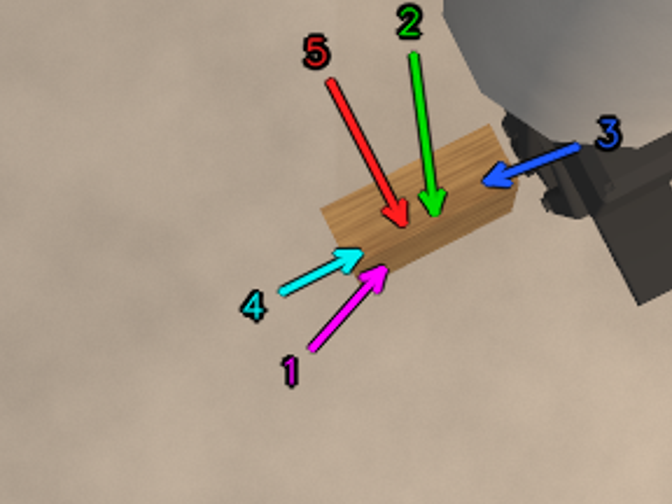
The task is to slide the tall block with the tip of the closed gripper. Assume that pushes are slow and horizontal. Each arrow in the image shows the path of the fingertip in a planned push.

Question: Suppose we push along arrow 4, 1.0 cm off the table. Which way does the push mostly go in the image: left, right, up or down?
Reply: right

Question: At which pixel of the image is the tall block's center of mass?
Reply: (421, 210)

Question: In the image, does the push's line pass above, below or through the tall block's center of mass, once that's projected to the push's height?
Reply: Through it

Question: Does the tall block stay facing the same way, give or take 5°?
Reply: Yes
